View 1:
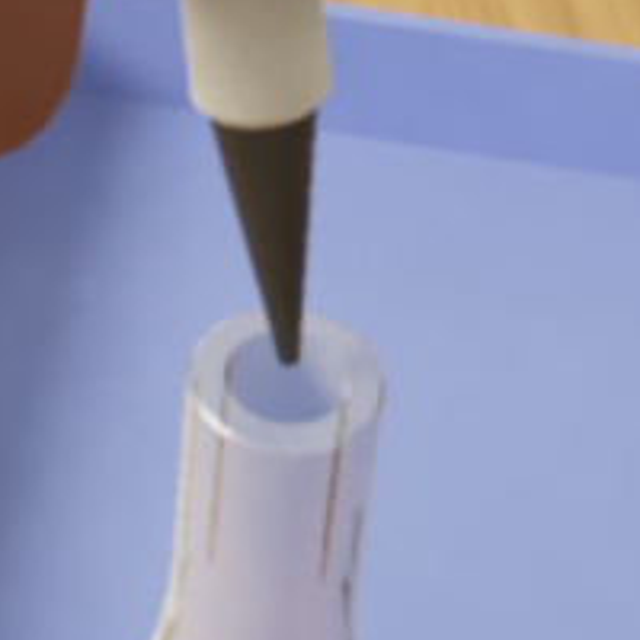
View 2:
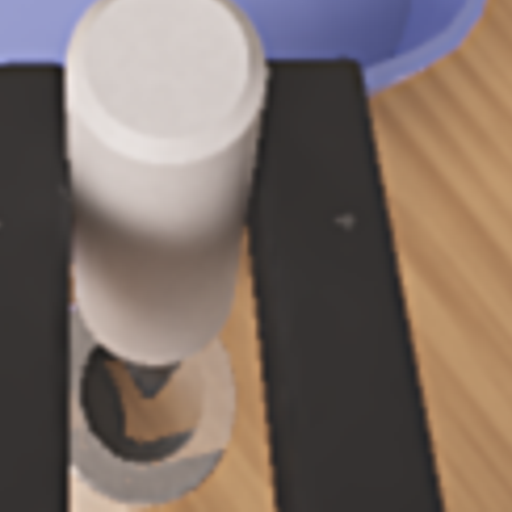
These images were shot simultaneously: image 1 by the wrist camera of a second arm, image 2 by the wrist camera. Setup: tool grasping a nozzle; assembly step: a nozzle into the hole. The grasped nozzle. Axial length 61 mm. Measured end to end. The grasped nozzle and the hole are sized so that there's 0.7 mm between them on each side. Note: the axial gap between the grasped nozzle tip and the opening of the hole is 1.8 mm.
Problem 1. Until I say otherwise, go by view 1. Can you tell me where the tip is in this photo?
(289, 360)
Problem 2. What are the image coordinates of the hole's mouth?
(286, 376)
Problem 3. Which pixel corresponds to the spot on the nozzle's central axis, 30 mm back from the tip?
(254, 30)
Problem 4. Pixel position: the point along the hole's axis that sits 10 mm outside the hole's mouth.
(295, 293)
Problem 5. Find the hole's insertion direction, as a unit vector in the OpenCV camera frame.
[0.00, 0.75, 0.66]
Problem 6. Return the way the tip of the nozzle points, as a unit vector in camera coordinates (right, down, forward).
[0.13, 0.91, 0.39]
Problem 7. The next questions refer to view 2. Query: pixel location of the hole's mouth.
(142, 392)
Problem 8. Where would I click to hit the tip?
(149, 387)
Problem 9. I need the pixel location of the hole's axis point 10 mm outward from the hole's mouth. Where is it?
(183, 378)
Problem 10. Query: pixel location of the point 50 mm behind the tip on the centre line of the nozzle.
(162, 139)
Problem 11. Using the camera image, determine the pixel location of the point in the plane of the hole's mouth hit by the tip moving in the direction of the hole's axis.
(142, 389)
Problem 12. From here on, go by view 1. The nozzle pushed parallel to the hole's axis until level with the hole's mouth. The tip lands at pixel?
(287, 375)
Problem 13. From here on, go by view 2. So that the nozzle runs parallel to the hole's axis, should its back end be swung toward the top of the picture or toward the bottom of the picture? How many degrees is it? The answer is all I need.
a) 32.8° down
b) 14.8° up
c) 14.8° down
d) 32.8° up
c
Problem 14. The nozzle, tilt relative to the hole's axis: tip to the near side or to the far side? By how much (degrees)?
far side, 13.4°
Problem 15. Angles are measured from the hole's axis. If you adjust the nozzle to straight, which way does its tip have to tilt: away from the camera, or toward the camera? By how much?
Toward the camera, 13.4 degrees
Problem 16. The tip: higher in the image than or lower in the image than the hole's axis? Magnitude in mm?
higher, 0.2 mm
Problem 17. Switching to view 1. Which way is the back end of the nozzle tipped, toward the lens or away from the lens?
Away from the lens
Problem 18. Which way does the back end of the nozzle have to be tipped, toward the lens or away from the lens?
Toward the lens
